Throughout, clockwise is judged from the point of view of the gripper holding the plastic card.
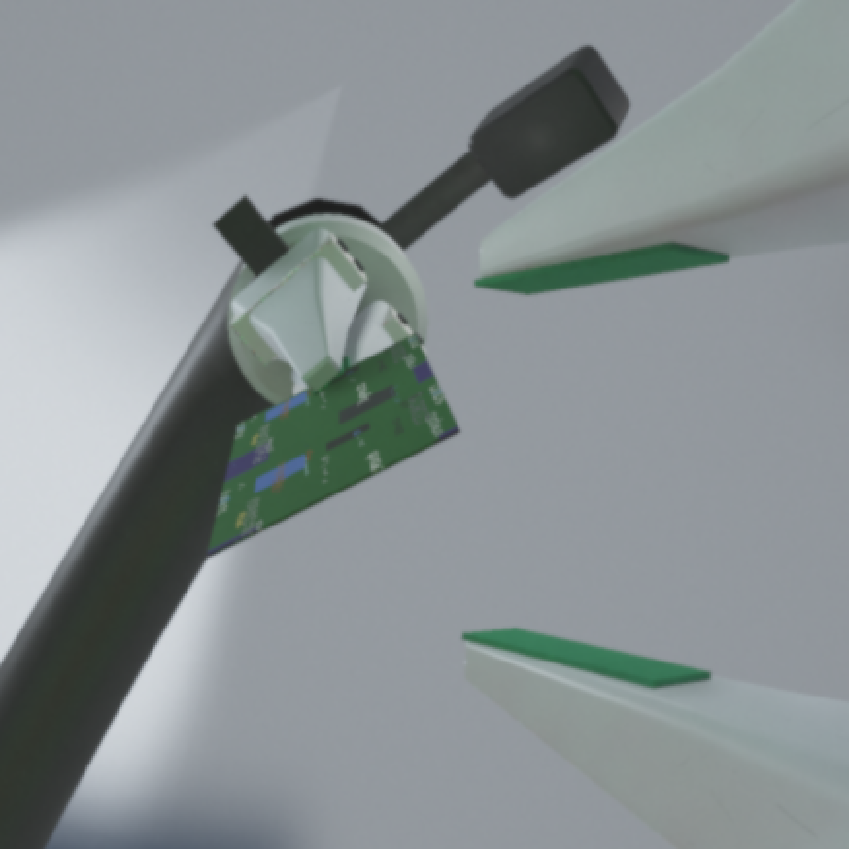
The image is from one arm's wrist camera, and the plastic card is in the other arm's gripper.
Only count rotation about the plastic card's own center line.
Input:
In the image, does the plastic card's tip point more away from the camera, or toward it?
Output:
Toward

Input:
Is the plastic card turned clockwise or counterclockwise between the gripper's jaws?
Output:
Counterclockwise
